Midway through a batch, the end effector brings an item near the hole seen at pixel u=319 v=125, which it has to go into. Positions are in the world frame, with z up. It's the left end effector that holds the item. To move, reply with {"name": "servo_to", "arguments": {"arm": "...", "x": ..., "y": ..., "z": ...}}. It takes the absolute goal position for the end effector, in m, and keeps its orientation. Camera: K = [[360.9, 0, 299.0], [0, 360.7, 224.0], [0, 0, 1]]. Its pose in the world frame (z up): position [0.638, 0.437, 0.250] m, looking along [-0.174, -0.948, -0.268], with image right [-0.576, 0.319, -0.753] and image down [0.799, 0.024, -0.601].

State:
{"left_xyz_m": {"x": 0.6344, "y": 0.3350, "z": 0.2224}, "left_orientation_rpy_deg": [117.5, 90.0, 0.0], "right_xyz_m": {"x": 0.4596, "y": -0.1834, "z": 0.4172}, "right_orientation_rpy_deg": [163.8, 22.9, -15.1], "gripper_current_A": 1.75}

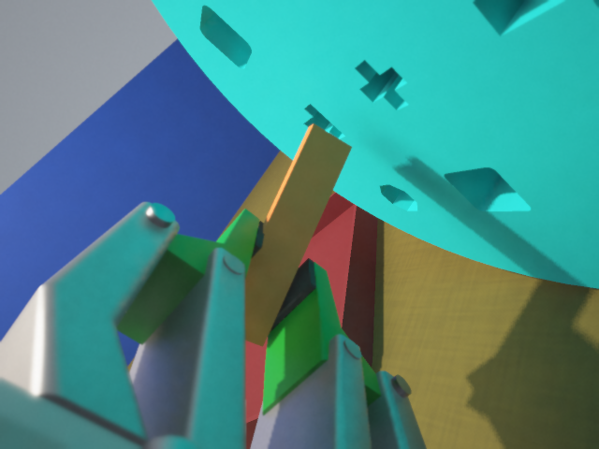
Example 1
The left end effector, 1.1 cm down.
{"name": "servo_to", "arguments": {"arm": "left", "x": 0.6344, "y": 0.3350, "z": 0.2114}}
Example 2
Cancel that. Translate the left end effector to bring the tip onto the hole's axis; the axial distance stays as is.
{"name": "servo_to", "arguments": {"arm": "left", "x": 0.6344, "y": 0.3202, "z": 0.2239}}
